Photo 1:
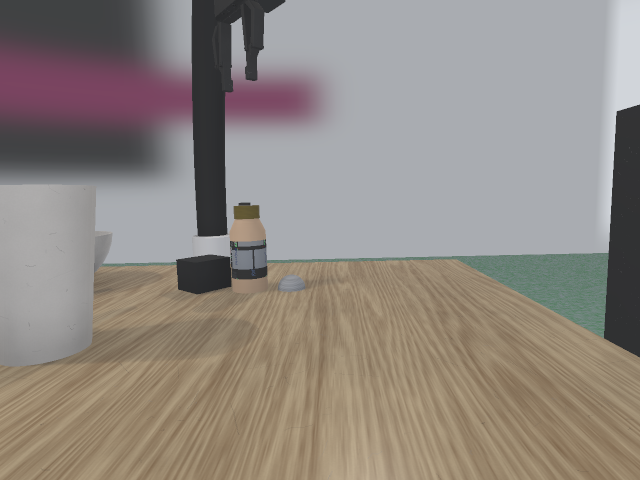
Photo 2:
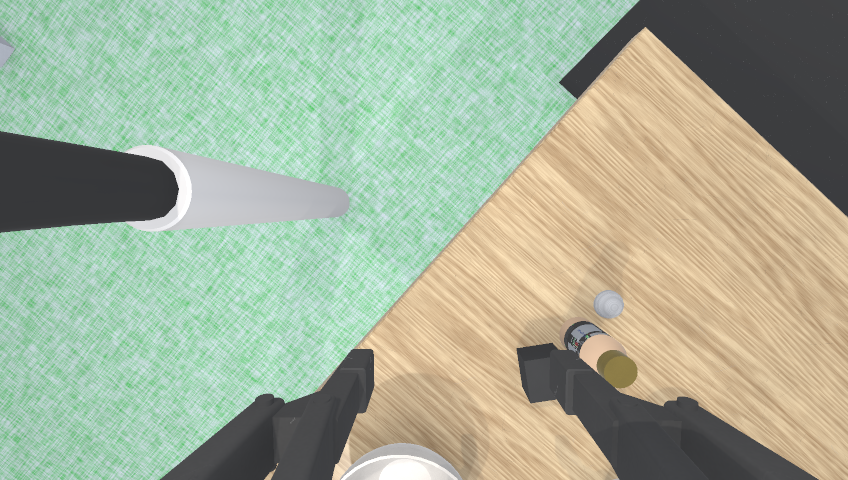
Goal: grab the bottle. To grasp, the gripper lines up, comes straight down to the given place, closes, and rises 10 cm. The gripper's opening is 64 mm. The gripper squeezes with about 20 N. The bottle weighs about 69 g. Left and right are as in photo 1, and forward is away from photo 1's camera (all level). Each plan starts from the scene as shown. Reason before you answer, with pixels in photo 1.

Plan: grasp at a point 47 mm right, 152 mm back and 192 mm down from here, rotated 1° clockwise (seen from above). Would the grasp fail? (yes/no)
Open fingertips: (248, 222) and (276, 224)
Their height above the table: 72 mm
Way in: clear.
The fingers overlap it by 21 mm from their tips.
They meet a corner or a slope.
That's too steep for friction to hold.
Answer: yes

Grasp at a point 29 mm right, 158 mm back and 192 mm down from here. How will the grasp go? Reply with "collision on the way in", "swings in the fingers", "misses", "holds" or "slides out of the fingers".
Open fingertips: (232, 223) and (260, 225)
Their height above the table: 72 mm
Way in: clear.
The fingers overlap it by 21 mm from their tips.
Width at the pads: 32 mm
Once gripped, the pads press on it about 25° from head-on.
Weight: about 69 g
Center of mass: (248, 252), 1 mm horizontally from the middle of where it's gripped
The pads can hold that.
Answer: holds

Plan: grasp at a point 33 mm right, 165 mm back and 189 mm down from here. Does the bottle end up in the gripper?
Open fingertips: (233, 221) and (262, 223)
Their height above the table: 75 mm
Way in: clear.
The fingers overlap it by 18 mm from their tips.
Width at the pads: 28 mm
Once gripped, the pads press on it about 15° from head-on.
Weight: about 69 g
Center of mass: (248, 252), 0 mm horizontally from the middle of where it's gripped
The pads can hold that.
Answer: Yes.
